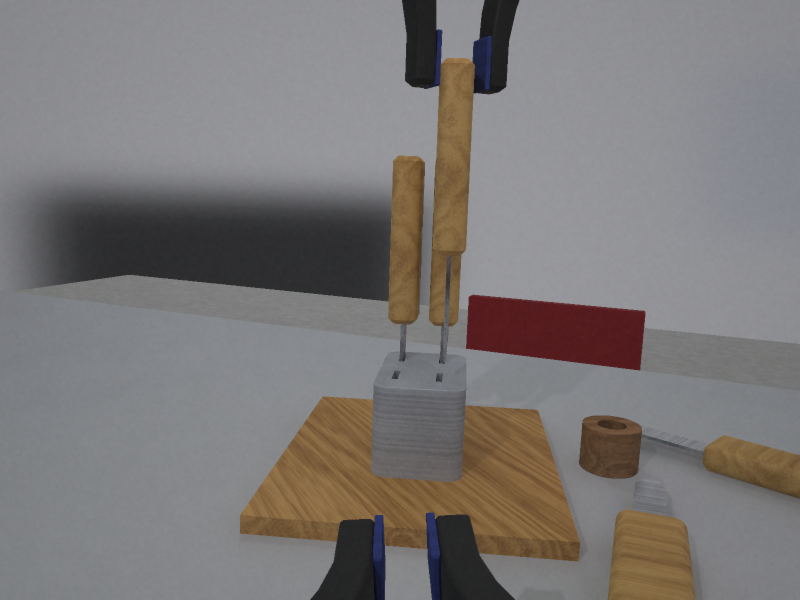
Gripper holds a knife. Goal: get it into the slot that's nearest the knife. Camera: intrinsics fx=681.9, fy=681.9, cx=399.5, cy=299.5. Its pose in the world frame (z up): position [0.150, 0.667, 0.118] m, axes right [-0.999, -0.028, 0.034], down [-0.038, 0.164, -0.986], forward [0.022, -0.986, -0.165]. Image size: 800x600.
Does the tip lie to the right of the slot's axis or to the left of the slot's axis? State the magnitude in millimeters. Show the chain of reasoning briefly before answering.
Tip at (444, 361), slot at (439, 377)
Gap along the axis ≈ 7.5 mm
Pushed straight in, it lands at (443, 379)
Its miss has a component of 4.6 px to the right
Scale that way ≈ 2.53 px/mm
Offset = 4.6 / 2.53 = 1.8 mm
Answer: 1.8 mm right

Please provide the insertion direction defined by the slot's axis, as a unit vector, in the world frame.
[0.00, 0.00, -1.00]

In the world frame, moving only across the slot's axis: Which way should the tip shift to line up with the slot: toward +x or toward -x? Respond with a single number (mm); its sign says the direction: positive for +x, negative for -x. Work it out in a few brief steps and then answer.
Move to the right ≈ -1.8 mm, along [-1.00, 0.04, 0.00]
Move away from the viewer ≈ 2.7 mm, along [-0.04, -1.00, 0.00]
x: -1.8 × -1.0 + 2.7 × -0.04 = 1.7 mm
Answer: 1.7

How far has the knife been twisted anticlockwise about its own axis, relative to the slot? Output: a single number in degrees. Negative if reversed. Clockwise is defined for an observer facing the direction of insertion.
0

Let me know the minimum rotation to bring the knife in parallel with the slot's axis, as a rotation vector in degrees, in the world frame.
[0, 0, 0]

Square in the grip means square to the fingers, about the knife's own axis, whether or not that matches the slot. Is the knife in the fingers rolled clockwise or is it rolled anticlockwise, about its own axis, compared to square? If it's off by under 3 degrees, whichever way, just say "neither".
clockwise
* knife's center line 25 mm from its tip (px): (447, 298)
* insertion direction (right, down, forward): [-0.03, 0.99, 0.16]
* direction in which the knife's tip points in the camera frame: [-0.03, 0.99, 0.17]
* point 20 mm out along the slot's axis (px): (441, 328)
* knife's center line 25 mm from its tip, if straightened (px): (447, 298)
